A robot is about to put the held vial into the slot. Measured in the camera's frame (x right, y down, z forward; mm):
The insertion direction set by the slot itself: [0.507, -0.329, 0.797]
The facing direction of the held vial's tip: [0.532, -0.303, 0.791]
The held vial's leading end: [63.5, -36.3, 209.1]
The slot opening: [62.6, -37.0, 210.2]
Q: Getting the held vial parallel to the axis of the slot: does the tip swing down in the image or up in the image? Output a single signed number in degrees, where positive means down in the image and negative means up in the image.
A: -1.2
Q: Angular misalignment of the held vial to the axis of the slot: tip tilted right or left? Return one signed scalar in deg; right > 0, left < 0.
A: 1.7
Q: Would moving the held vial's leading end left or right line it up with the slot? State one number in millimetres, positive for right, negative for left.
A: -1.4
